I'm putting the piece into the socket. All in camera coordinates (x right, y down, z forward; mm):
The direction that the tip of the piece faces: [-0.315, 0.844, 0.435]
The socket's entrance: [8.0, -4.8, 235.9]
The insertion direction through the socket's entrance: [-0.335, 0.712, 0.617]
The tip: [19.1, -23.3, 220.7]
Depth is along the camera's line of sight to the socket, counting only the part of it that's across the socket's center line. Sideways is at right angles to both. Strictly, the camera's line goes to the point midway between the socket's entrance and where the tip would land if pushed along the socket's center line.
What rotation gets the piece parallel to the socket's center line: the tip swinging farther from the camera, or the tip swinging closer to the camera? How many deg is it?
12.1° farther
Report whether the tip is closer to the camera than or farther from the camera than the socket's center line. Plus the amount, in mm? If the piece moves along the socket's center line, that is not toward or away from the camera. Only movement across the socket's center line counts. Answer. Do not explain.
1.4 mm farther
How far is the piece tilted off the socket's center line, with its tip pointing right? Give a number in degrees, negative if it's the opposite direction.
4.7
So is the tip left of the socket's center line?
no
